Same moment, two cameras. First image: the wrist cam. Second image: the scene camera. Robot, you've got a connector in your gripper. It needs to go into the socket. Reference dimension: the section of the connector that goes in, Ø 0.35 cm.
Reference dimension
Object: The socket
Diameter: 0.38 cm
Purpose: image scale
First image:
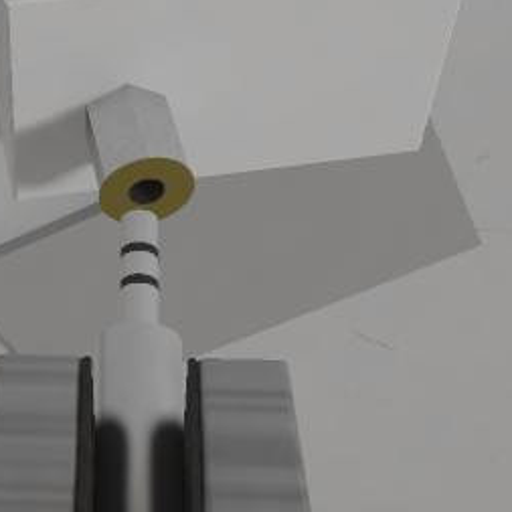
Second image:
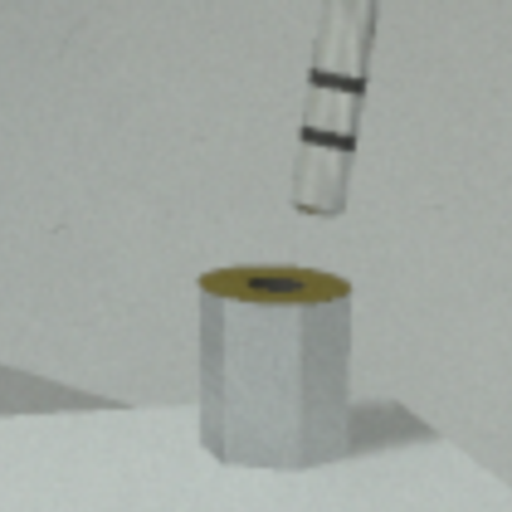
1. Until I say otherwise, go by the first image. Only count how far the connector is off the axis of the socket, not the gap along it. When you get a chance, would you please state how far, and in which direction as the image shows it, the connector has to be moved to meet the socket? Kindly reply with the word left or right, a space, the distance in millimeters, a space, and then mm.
right 1.3 mm

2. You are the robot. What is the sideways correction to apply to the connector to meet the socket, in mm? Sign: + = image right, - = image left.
+1.3 mm

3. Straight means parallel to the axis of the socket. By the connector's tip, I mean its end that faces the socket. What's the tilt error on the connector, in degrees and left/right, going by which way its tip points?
12.5° right

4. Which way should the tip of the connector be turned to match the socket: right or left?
Left

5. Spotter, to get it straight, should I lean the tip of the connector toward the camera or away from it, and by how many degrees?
Away from the camera, 3.3°

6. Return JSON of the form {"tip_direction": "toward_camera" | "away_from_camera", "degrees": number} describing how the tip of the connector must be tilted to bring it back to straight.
{"tip_direction": "away_from_camera", "degrees": 3.3}

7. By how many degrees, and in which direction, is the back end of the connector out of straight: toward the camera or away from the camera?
3.3°, away from the camera

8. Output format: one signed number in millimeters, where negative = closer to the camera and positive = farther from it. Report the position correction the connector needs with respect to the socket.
2.6
